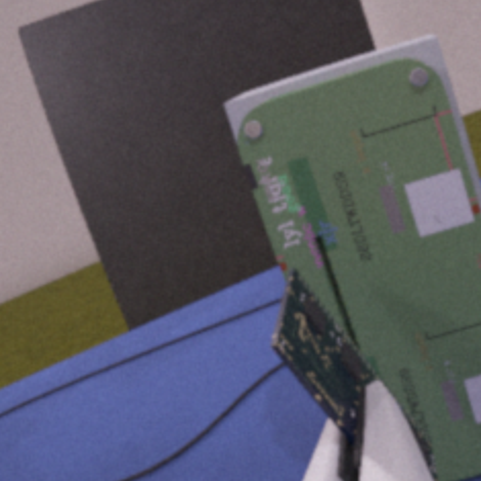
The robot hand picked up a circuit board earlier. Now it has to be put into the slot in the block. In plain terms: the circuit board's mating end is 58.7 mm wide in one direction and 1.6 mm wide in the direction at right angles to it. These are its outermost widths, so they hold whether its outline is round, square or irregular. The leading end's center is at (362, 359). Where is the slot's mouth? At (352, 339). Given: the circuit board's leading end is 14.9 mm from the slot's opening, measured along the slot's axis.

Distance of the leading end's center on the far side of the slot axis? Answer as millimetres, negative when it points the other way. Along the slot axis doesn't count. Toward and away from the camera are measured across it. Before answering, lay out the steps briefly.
Leading end at (362, 359), slot at (352, 339)
Gap along the axis ≈ 14.9 mm
Pushed straight in, it lands at (364, 337)
Its miss has a component of 3.2 px toward the camera
Scale that way ≈ 3.46 px/mm
Offset = 3.2 / 3.46 = 0.9 mm
So: -0.9
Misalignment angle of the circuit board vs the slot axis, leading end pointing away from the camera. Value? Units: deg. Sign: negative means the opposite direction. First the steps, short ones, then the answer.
Leading end at (362, 359)
10 mm back along its center line: (363, 376)
If it were straight, that would be at (361, 376)
The difference has a component of 0.5 px toward the camera
At about 3.79 px/mm, that's 0.5 / 3.79 = 0.1 mm
Its tail end leans asin(0.1 / 10) = 1° that way, so its leading end points away from the camera
So: 1
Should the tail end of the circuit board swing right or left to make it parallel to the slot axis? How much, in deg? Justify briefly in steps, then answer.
Leading end at (362, 359)
10 mm back along its center line: (363, 376)
If it were straight, that would be at (361, 376)
The difference has a component of 1.7 px right
At about 4.2 px/mm, that's 1.7 / 4.2 = 0.4 mm
Its tail end leans asin(0.4 / 10) = 2° that way, so its leading end points left
So: 2 deg left
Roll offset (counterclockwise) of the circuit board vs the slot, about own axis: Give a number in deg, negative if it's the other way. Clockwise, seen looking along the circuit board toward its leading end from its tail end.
18
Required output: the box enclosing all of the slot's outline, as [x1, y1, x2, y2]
[314, 238, 388, 431]
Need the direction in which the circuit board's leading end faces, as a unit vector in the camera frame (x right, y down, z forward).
[-0.04, -0.28, 0.96]
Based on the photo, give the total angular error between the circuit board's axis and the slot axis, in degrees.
2
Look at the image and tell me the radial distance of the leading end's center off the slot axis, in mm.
3.2
